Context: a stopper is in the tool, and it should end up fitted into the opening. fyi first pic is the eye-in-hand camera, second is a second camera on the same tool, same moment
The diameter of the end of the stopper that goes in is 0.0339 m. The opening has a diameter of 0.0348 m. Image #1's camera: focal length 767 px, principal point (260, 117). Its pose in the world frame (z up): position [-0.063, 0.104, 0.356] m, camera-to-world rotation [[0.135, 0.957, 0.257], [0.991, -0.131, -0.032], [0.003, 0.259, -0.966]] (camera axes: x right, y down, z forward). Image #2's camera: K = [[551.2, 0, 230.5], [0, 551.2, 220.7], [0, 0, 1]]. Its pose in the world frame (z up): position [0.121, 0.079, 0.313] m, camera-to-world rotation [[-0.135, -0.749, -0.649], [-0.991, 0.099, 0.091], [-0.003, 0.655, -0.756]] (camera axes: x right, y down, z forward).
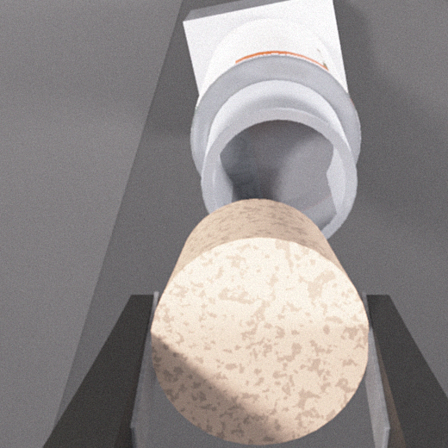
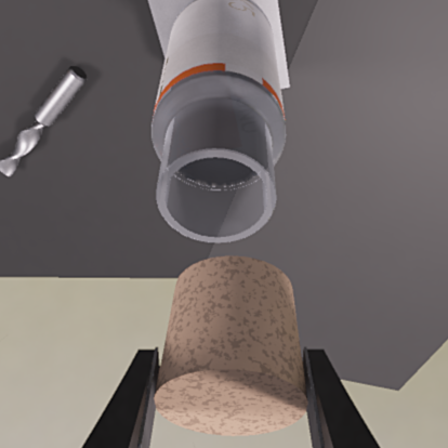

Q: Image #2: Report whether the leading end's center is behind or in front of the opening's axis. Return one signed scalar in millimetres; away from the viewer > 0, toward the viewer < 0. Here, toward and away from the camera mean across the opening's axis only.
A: -3.6
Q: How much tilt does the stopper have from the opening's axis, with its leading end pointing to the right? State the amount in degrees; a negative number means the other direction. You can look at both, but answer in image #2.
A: +1
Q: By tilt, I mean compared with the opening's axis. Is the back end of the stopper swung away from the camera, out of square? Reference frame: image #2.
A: Yes
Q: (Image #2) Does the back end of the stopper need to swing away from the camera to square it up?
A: No
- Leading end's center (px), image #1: (256, 274)
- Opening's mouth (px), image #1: (279, 183)
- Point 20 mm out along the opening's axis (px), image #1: (281, 212)
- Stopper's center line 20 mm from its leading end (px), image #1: (258, 313)
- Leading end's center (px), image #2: (233, 292)
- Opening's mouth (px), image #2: (216, 199)
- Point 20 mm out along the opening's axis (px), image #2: (214, 239)
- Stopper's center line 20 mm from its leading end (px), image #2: (232, 358)
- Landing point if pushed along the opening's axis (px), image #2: (233, 191)
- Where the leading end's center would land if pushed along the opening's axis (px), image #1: (256, 196)
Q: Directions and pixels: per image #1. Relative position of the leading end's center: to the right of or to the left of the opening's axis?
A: Left
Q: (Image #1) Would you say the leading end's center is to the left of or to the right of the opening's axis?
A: Left
